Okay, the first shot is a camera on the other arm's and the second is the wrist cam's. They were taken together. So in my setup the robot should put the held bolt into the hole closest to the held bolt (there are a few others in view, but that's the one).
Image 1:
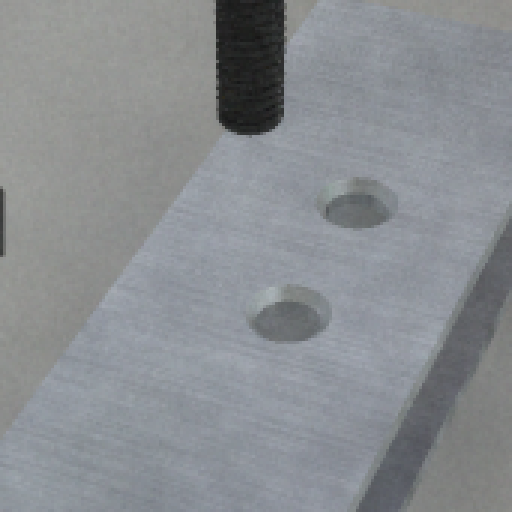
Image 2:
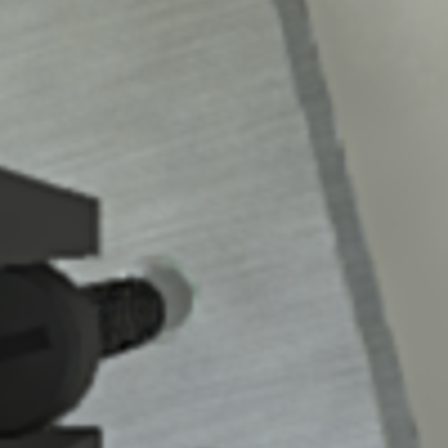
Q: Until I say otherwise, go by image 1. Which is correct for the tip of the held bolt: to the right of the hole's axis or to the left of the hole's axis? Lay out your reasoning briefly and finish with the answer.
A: Tip at (250, 117), hole at (288, 313)
Gap along the axis ≈ 26.1 mm
Pushed straight in, it lands at (250, 298)
Its miss has a component of 37.7 px to the left
Scale that way ≈ 7.72 px/mm
Offset = 37.7 / 7.72 = 4.9 mm
Final answer: Left

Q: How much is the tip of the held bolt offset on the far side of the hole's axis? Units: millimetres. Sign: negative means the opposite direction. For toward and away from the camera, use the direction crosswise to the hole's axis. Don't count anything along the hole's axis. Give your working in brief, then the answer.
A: Image 1: tip at (250, 117), hole at (288, 313)
Image 2: tip at (133, 311), hole at (157, 299)
Let g be the gap along the axis, d the offset away from image 1's camera, and s the offset to the right in image 1
s ≈ -4.9 mm
In image 1 it looks 22.1 mm out along the axis: 0.77 g + 0.64 d + 0.01 s = 22.1
In image 2 it looks 0.7 mm across the axis (down is positive): 0.9 d + 0.43 s = 0.7
Solving: g = 26.2 mm, d = 3.1 mm
Final answer: 3.1

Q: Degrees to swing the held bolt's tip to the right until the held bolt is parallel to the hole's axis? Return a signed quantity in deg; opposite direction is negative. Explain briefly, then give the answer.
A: Tip at (250, 117)
10 mm back along its center line: (250, 36)
If it were straight, that would be at (250, 37)
The difference has a component of 0.2 px to the right
At about 8.96 px/mm, that's 0.2 / 8.96 = 0.0 mm
Its rear end leans asin(0.0 / 10) = 0° that way
Final answer: 0
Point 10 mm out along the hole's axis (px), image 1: (289, 249)
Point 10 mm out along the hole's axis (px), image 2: (131, 304)
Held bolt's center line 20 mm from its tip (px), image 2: (66, 330)
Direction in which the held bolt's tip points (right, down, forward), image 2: [0.23, -0.03, 0.97]
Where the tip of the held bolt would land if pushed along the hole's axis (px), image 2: (201, 296)
